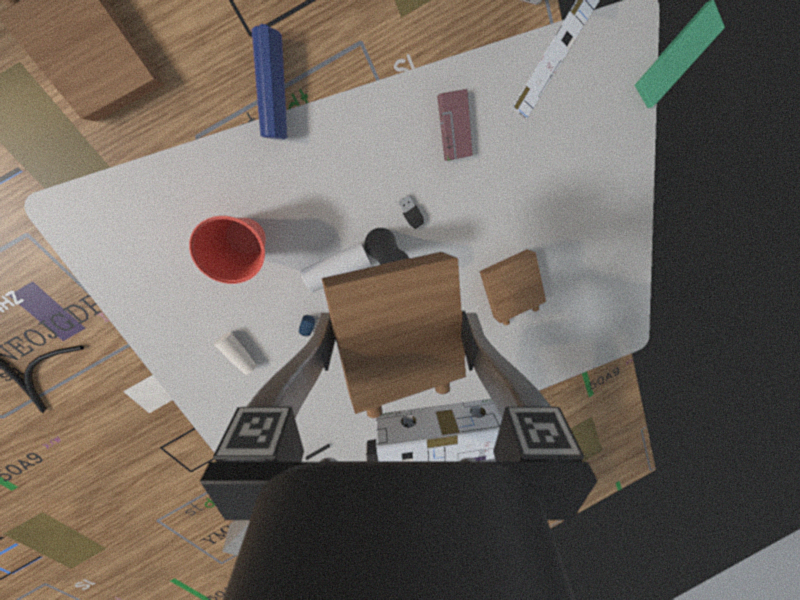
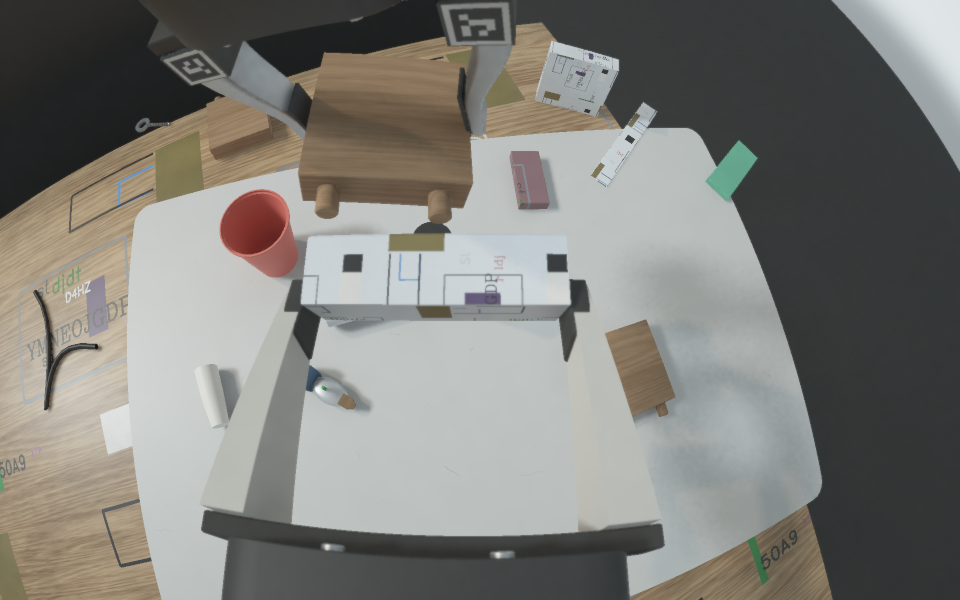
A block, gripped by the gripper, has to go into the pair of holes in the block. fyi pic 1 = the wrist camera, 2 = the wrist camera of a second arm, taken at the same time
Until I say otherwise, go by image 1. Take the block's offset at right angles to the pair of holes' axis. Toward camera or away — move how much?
1 mm away from the camera.

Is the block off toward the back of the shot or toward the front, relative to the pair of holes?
Toward the front

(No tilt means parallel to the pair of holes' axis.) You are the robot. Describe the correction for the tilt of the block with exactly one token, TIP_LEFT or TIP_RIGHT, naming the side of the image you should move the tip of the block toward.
TIP_LEFT

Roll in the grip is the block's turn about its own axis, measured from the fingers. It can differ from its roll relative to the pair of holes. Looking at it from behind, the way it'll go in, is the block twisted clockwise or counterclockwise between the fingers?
counterclockwise

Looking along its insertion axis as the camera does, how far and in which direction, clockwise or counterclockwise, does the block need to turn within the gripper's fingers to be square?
It needs to turn 19° clockwise in the fingers.

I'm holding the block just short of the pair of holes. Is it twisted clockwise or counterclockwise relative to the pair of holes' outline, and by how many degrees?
Counterclockwise, 13 degrees.

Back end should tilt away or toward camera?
toward

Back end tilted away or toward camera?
away

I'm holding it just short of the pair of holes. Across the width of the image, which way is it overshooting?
To the left.

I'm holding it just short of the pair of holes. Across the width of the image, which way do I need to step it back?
To the right.
